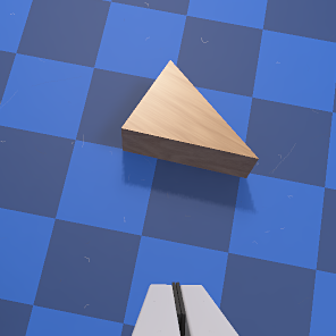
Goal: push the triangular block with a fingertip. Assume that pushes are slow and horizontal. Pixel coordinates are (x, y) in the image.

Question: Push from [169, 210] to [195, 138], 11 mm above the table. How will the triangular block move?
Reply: It slides, and turns counterclockwise by about 25° (seen from above).
